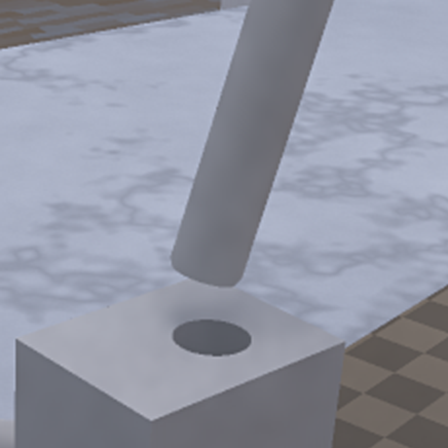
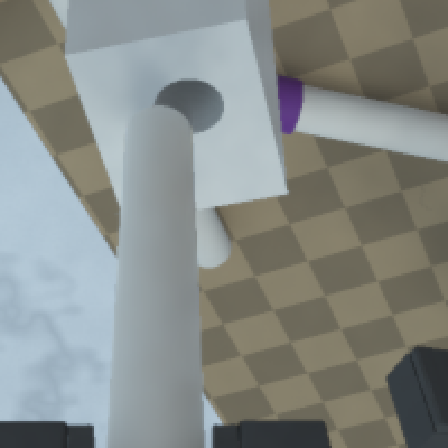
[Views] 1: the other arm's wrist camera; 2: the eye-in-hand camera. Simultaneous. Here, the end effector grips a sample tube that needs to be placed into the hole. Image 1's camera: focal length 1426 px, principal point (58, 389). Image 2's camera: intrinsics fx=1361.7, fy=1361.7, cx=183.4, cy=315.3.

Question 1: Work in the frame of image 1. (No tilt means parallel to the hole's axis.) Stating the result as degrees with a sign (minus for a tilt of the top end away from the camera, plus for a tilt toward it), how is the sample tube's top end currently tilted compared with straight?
-9°
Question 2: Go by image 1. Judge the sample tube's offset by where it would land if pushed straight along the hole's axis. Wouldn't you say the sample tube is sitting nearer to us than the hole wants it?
No
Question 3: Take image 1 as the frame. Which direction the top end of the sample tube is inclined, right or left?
It is inclined to the right.
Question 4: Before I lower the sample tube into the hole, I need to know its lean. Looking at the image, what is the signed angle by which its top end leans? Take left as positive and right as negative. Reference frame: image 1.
-13°
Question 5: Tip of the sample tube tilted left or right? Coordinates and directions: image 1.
Left
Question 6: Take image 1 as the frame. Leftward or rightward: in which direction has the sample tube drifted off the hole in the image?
Leftward
